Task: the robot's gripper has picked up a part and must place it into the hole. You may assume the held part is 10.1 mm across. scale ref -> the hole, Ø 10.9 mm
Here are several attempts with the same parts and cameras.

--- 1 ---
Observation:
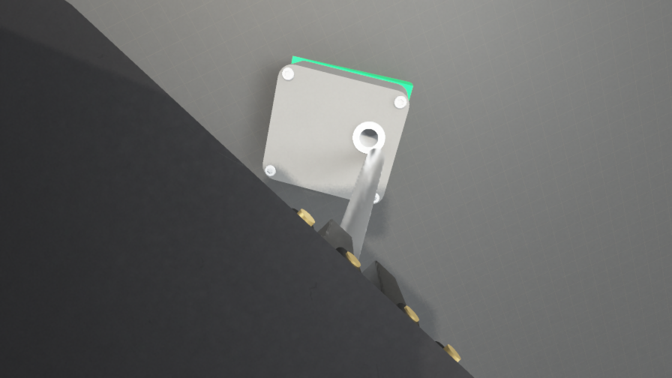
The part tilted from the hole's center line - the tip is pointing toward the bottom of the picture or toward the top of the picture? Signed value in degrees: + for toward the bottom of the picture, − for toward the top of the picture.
-4
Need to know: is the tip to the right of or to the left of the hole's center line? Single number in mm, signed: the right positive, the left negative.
4.7
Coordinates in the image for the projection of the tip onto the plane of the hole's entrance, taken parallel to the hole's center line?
[376, 153]
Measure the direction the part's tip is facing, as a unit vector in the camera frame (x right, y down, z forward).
[0.19, -0.39, 0.90]

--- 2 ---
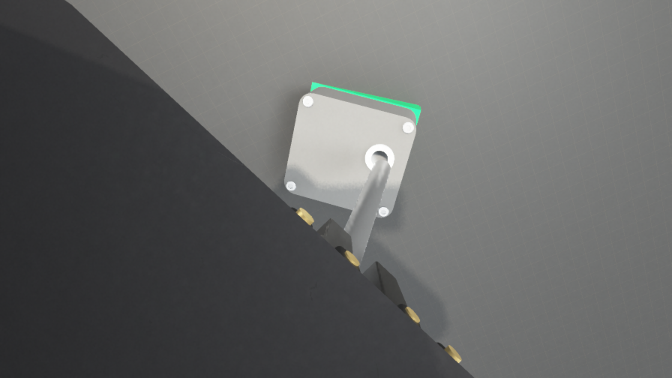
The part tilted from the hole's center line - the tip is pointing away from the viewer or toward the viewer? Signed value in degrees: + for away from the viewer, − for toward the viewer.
-1
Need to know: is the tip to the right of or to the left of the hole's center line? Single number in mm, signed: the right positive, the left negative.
2.7
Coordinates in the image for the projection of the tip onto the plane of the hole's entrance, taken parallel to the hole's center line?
[385, 154]
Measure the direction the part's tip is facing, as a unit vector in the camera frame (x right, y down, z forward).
[0.21, -0.34, 0.91]

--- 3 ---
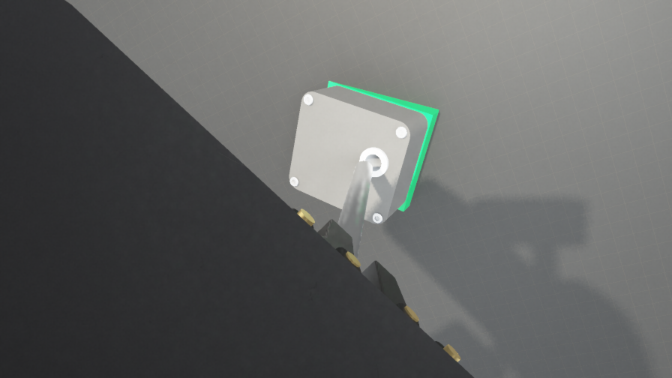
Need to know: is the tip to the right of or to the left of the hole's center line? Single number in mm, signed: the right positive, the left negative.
2.6
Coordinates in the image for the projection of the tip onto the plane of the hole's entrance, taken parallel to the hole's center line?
[377, 160]
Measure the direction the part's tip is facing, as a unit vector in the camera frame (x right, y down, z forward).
[0.13, -0.34, 0.93]

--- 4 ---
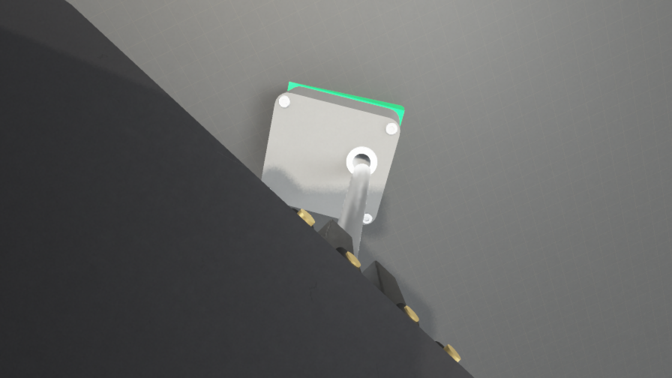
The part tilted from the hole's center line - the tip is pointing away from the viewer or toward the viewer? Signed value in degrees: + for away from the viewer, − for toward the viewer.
1
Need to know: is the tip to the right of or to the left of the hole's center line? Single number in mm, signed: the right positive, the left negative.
1.7
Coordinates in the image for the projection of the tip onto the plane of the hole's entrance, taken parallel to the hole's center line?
[363, 166]
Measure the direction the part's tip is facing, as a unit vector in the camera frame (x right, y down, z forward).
[0.12, -0.32, 0.94]

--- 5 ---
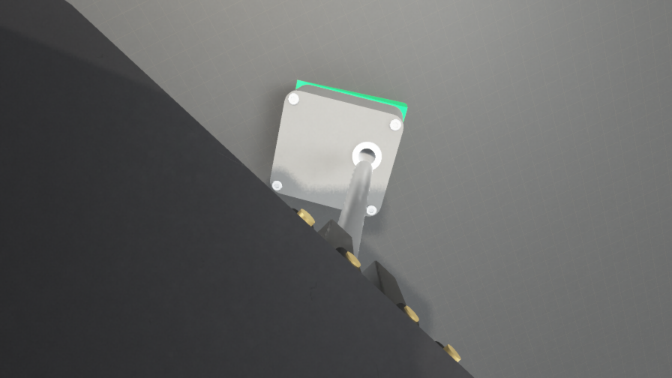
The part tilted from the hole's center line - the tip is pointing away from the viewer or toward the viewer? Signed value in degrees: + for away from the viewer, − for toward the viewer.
0
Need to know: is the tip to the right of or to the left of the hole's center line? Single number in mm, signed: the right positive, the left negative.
0.0
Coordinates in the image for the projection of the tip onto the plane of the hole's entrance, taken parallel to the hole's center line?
[366, 156]
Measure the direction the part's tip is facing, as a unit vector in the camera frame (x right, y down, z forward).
[0.13, -0.34, 0.93]

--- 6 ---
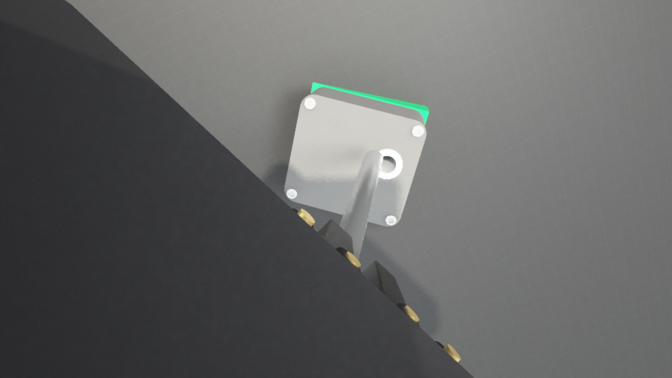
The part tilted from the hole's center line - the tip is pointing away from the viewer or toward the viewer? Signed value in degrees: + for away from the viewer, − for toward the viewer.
-3
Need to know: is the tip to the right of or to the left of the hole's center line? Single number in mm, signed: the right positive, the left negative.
-7.8
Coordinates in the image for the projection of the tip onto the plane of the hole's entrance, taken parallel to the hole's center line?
[375, 152]
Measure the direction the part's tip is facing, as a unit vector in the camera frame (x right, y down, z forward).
[0.18, -0.39, 0.90]

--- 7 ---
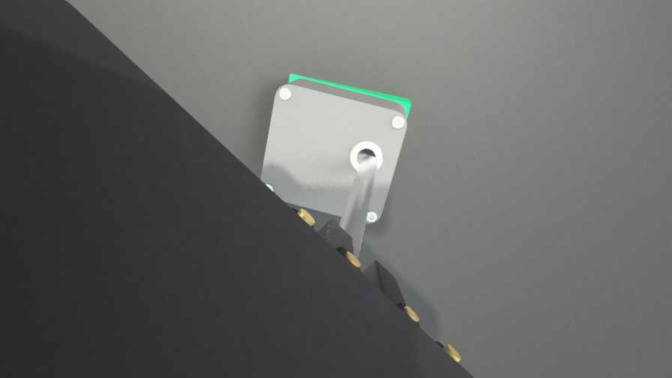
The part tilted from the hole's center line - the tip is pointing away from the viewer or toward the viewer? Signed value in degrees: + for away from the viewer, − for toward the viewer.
-2
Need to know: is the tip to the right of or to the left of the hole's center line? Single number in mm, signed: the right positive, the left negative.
2.4
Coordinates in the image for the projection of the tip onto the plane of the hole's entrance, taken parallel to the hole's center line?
[369, 163]
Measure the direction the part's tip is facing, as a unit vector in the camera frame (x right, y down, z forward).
[0.16, -0.36, 0.92]

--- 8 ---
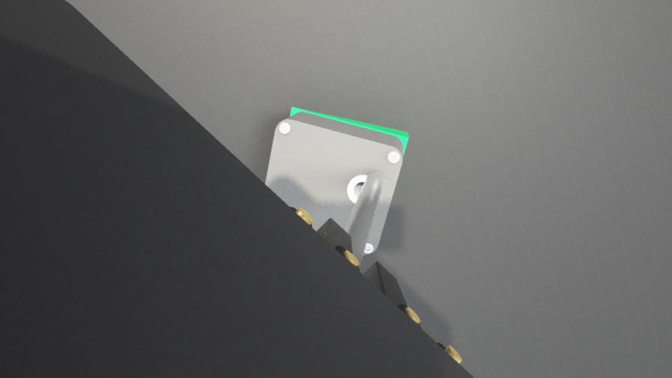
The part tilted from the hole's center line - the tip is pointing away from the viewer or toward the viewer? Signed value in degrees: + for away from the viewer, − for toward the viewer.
-1
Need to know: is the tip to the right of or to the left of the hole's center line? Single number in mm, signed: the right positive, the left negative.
4.9
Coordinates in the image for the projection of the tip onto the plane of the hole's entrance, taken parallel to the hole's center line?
[376, 177]
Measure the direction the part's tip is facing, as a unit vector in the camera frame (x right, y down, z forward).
[0.18, -0.30, 0.94]
